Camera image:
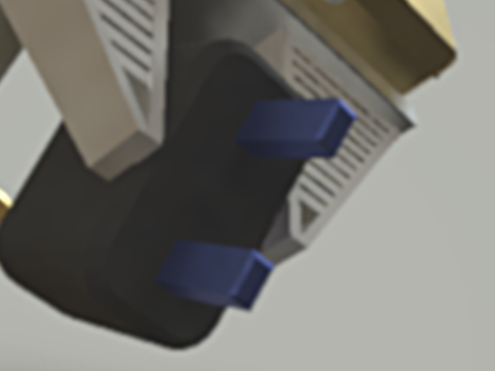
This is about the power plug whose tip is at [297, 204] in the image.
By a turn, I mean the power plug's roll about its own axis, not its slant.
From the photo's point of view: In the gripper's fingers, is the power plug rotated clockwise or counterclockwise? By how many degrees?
5° clockwise

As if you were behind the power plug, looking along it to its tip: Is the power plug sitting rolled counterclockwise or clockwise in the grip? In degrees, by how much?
5° counterclockwise

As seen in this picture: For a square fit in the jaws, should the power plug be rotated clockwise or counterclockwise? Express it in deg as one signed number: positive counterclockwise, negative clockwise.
5
